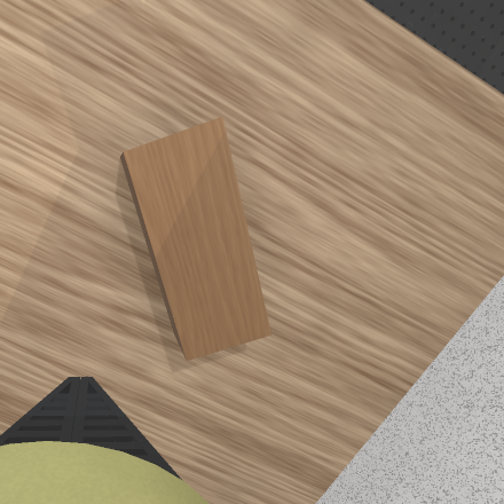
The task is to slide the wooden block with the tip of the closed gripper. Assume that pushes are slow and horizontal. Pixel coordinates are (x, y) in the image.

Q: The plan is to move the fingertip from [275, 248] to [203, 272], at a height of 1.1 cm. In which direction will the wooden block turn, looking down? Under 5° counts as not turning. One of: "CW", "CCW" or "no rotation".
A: CW
